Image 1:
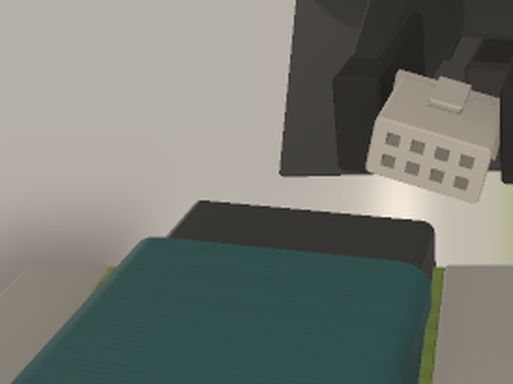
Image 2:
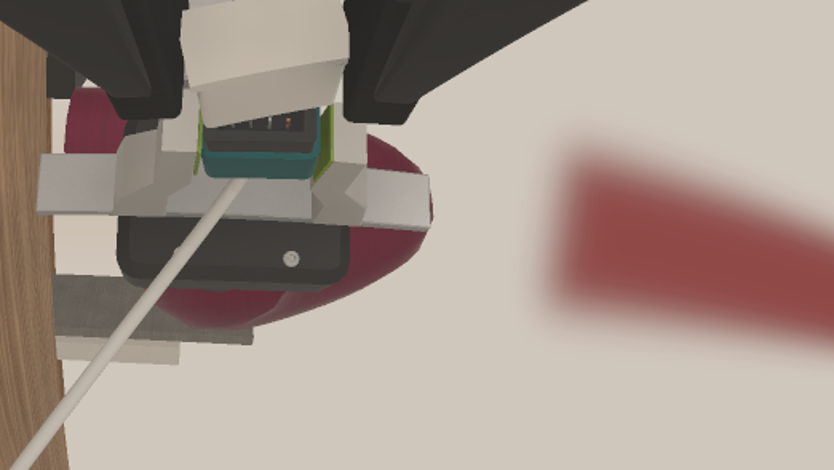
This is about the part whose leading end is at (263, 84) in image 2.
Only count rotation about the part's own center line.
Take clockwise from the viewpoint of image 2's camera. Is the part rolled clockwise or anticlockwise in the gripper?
anticlockwise
